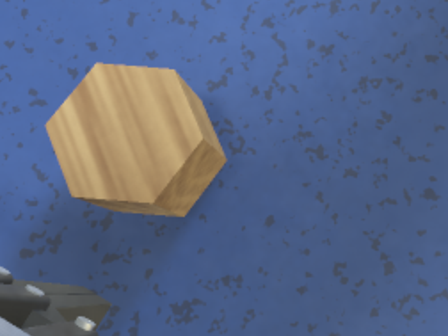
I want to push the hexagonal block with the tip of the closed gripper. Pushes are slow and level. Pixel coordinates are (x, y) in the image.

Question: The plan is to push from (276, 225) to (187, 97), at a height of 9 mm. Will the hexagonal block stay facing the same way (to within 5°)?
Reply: No
